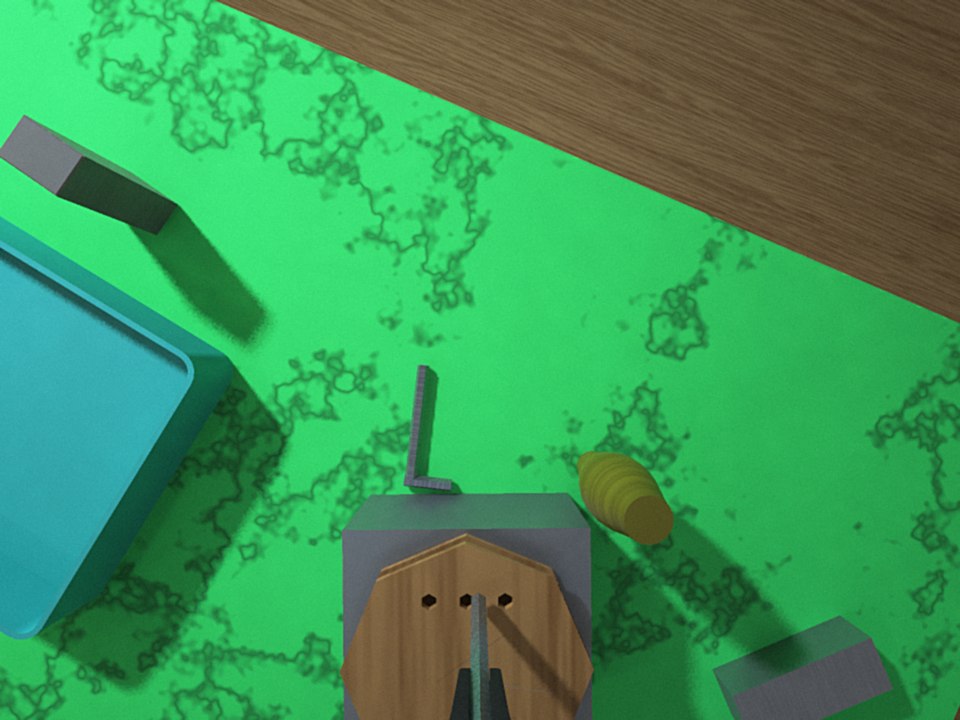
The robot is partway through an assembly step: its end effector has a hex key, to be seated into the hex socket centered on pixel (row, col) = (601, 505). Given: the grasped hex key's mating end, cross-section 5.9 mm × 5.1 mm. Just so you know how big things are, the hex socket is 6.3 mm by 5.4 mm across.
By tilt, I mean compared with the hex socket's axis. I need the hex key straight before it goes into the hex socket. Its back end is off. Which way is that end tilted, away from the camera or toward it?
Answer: Away from the camera.
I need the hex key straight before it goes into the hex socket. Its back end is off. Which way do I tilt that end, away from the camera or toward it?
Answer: Toward the camera.
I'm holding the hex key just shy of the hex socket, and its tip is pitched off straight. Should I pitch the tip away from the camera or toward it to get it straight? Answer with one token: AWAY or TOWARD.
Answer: AWAY
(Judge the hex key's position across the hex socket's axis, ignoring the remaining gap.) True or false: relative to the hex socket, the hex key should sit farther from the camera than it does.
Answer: True
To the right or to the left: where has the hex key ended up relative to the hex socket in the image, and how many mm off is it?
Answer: To the left, 9.6 mm
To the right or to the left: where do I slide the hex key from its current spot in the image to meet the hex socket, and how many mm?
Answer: To the right, 9.6 mm
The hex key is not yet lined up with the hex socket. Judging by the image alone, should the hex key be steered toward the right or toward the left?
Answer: Toward the right
